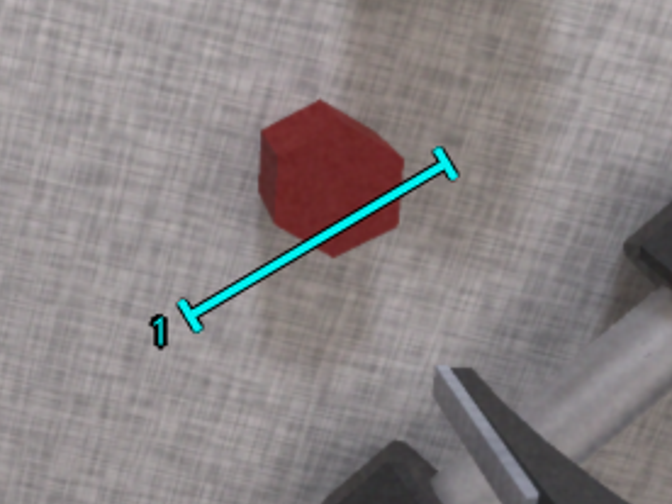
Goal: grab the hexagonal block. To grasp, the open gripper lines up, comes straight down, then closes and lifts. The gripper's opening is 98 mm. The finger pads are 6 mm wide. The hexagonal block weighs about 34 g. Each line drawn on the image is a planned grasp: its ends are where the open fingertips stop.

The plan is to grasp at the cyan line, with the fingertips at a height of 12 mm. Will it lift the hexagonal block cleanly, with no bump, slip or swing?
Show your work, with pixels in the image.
Open fingertips: [189, 315] and [445, 163]
Way in: clear.
The fingers overlap it by 17 mm from their tips.
They only catch its edge, so the first finger pushes it aside.
Answer: No
